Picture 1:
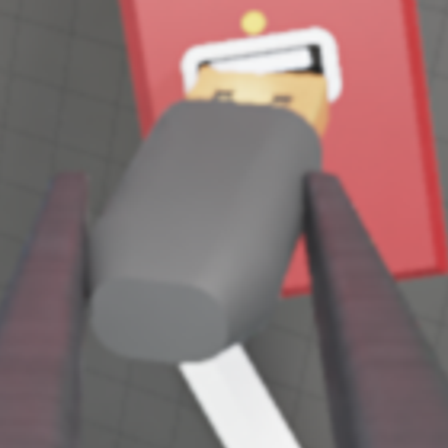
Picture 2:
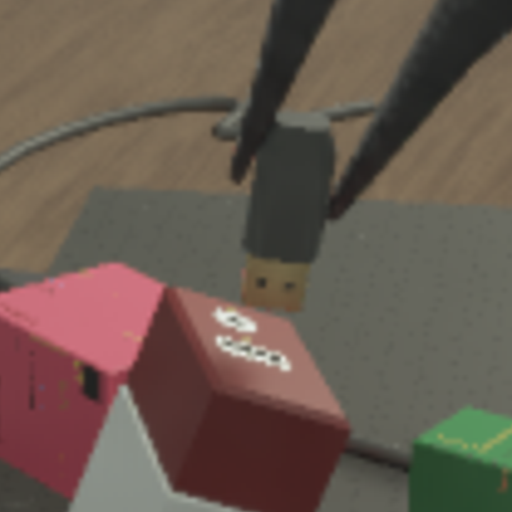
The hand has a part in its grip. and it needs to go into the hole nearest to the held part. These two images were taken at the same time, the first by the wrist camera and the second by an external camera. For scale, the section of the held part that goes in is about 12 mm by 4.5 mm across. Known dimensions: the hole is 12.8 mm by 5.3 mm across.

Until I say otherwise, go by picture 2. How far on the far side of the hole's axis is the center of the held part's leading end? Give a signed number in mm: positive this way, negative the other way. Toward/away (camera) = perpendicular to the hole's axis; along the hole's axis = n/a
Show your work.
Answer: Picture 2: tip at (271, 304), hole at (252, 352)
Picture 1: tip at (265, 93), hole at (261, 75)
Let g be the gap along the axis, d the offset away from picture 2's camera, and s the offset to the right in picture 2
s ≈ -0.3 mm
In picture 2 it looks 10.2 mm out along the axis: 0.96 g + 0.29 d = 10.2
In picture 1 it looks 1.7 mm out along the axis: 0.23 g - 0.9 d + 0.37 s = 1.7
Solving: g = 10.4 mm, d = 0.7 mm
Final answer: 0.7
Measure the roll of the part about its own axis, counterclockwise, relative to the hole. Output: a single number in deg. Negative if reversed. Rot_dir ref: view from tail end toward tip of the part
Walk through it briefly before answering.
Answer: Across its tip, its midline runs from (240, 300) to (301, 307)
Matched to the hole, that would run from (240, 302) to (301, 305)
So it's rolled about 10° clockwise
Final answer: -10
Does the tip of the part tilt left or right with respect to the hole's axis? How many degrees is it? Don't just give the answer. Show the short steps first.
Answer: Tip at (271, 304)
30 mm back along its center line: (294, 168)
If it were straight, that would be at (329, 165)
The difference has a component of 30.8 px left
At about 5.26 px/mm, that's 30.8 / 5.26 = 5.9 mm
Its tail end leans asin(5.9 / 30) = 11° that way, so its tip points right
Final answer: 11° right
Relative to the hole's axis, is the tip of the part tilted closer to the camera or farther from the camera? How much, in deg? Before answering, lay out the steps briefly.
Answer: If it were straight, the part would be seen about 74° from end-on
It's seen about 61° from end-on
Its tail end leans 74 - 61 = 13° closer to the camera, so its tip points farther from the camera
Final answer: 13° farther
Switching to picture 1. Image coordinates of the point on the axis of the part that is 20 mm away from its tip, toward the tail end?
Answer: (218, 192)
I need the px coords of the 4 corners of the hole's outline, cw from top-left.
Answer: (193, 59), (321, 39), (329, 91), (201, 110)
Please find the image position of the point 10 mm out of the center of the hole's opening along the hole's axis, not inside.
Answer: (266, 99)
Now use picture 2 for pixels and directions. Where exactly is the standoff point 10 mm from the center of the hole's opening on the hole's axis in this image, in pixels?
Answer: (271, 307)
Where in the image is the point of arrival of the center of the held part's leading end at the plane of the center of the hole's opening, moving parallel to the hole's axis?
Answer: (251, 350)
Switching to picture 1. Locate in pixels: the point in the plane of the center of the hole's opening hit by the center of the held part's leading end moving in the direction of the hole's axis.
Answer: (259, 68)
